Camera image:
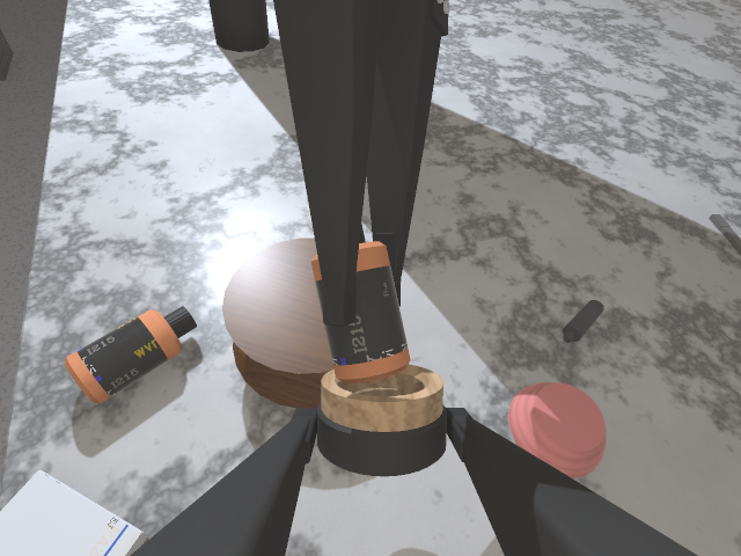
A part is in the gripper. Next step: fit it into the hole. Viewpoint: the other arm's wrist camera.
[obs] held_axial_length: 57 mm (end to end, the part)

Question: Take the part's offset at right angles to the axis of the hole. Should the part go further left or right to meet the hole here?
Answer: right
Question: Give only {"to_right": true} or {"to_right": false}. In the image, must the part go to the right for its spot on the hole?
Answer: {"to_right": true}
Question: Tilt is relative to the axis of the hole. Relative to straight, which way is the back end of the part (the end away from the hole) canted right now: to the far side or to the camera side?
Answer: Far side
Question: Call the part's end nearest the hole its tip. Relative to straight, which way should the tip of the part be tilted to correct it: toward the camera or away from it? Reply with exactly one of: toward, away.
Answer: away
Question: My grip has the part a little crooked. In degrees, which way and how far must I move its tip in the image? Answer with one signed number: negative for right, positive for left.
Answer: 13°
